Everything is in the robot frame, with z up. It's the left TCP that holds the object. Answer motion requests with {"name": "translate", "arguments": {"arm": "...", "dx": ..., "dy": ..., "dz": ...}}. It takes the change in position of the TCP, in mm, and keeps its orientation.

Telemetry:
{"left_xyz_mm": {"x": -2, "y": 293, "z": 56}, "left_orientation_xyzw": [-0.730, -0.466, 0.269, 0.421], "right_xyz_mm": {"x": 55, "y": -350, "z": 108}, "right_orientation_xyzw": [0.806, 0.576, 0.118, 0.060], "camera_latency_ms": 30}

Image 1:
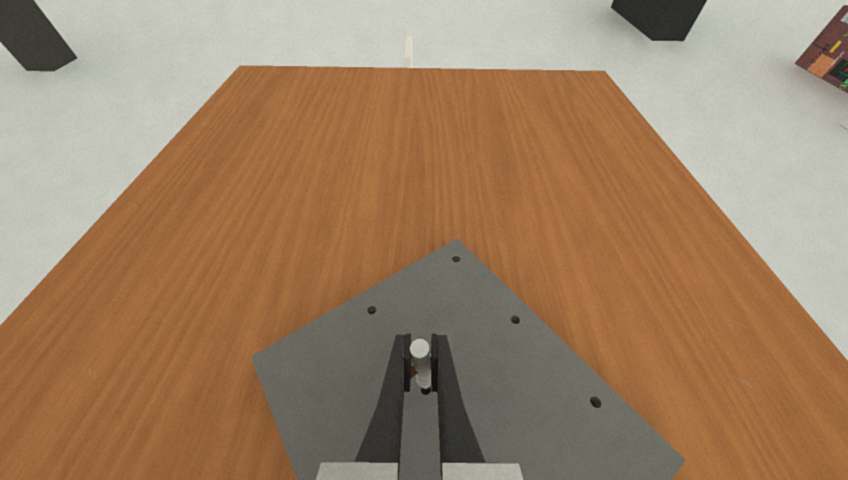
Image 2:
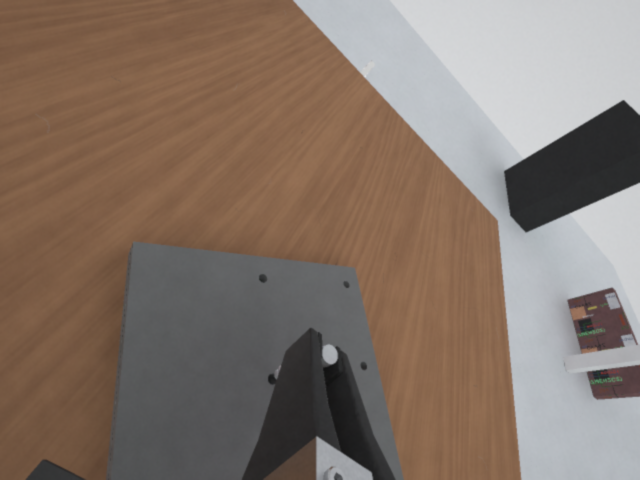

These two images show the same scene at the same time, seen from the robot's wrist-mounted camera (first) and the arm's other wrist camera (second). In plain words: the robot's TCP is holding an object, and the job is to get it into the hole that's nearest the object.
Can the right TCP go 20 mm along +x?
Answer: {"name": "translate", "arguments": {"arm": "right", "dx": 20, "dy": 0, "dz": 0}}
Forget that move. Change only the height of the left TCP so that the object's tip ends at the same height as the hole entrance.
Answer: {"name": "translate", "arguments": {"arm": "left", "dx": 0, "dy": 0, "dz": -5}}
